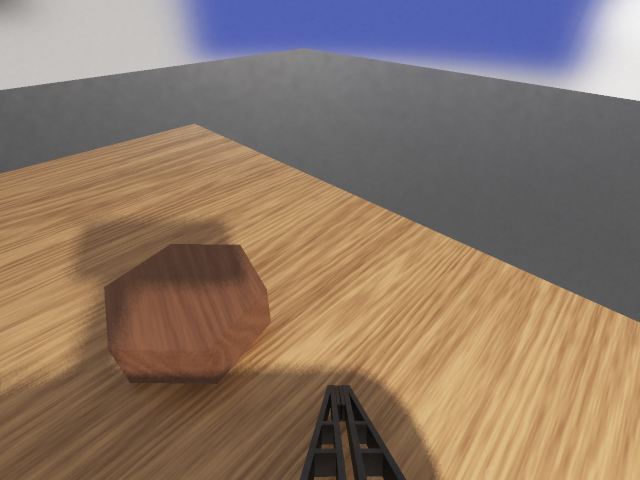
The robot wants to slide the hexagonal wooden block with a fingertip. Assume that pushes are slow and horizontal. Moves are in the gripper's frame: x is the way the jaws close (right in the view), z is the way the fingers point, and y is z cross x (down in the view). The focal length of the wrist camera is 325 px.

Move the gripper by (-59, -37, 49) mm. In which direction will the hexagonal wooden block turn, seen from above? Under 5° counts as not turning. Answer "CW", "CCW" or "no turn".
CCW
